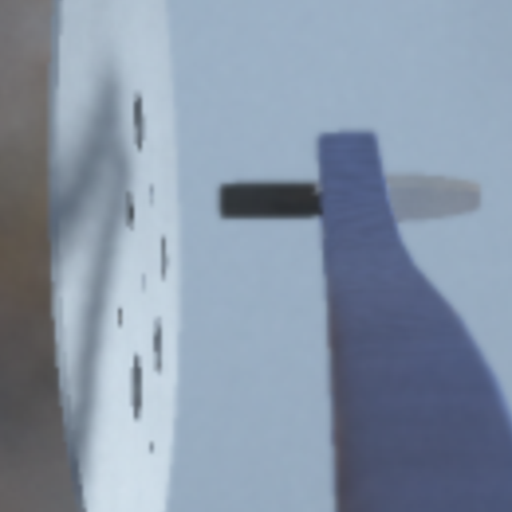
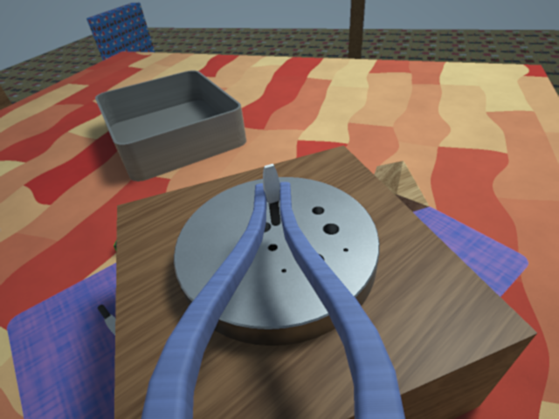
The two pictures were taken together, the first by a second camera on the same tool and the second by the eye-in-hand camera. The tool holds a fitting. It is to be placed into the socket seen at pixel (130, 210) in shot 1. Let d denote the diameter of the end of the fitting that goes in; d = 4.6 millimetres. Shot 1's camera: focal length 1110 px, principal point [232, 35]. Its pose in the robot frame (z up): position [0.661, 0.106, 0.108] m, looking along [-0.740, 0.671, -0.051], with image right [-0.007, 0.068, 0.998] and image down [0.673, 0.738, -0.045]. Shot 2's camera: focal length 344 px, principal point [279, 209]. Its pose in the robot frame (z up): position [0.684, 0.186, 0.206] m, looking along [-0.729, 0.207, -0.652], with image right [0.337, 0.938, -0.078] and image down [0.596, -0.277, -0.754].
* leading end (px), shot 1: [220, 201]
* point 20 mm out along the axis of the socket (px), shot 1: [295, 204]
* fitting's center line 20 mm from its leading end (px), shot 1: [380, 198]
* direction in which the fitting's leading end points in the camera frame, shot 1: [-1.00, 0.03, 0.09]
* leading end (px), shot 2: [276, 222]
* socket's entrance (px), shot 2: [272, 247]
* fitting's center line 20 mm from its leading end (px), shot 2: [271, 189]
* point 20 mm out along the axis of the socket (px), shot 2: [268, 215]
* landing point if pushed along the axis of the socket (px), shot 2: [277, 238]
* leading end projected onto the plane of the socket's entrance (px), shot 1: [137, 204]
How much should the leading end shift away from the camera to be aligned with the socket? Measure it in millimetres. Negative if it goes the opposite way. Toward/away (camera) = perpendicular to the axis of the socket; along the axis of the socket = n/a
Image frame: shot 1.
-6
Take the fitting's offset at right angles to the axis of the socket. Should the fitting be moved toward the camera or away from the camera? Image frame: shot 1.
toward the camera
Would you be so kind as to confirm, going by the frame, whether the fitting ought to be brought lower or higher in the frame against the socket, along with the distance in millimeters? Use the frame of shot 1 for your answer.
Lower, 1 mm
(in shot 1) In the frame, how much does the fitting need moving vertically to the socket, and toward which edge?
1 mm, toward the bottom edge
